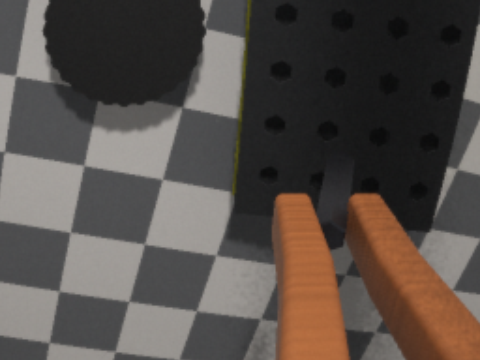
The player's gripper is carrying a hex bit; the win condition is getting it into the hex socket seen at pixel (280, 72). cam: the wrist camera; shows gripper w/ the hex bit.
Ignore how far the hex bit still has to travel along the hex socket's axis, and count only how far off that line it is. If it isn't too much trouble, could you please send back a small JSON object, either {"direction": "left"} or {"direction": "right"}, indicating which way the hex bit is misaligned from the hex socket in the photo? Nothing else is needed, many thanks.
{"direction": "right"}
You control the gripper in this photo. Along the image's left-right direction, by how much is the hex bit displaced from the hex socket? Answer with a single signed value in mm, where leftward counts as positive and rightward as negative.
-14.2 mm
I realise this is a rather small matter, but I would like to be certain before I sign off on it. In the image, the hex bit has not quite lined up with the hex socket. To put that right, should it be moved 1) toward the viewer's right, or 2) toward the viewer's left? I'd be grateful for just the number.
2
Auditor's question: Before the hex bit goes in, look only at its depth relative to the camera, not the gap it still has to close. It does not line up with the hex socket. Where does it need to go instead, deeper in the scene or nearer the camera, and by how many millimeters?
Nearer the camera, 3.7 mm
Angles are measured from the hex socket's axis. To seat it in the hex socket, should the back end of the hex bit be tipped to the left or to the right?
right
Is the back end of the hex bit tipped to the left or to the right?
left
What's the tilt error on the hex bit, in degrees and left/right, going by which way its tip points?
9° right
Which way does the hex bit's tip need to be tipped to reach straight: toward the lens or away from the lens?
Toward the lens, by 3°.
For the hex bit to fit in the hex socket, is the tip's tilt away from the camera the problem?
Yes
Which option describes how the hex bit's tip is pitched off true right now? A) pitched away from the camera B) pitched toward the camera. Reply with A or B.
A
